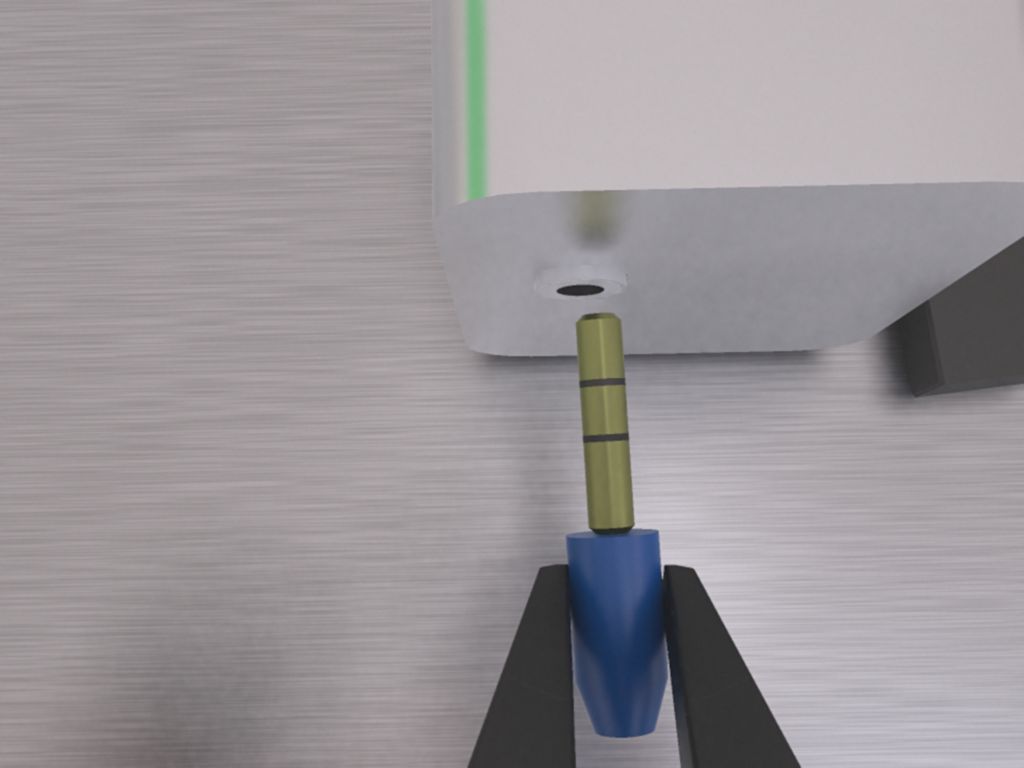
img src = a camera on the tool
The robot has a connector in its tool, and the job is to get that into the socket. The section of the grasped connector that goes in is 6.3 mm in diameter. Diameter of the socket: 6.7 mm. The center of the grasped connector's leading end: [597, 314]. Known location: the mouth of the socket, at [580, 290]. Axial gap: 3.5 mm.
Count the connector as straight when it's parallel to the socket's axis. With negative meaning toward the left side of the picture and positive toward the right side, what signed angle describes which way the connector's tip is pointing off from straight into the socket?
-2°
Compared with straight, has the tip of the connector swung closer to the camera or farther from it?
closer
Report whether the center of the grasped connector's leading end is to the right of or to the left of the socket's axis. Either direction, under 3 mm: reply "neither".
neither
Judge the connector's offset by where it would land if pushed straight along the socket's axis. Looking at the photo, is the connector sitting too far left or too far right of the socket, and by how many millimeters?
Too far right, 2 mm
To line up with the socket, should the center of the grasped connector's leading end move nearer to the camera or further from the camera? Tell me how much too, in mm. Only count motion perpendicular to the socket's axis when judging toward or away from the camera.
0 mm
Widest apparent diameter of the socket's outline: 48 px
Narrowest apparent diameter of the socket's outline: 12 px
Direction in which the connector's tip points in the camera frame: [-0.06, -1.00, 0.05]
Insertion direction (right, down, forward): [-0.02, -0.99, 0.16]
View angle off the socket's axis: 76 degrees
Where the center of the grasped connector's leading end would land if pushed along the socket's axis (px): [597, 290]
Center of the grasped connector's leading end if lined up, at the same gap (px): [581, 314]
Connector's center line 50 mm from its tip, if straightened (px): [609, 688]
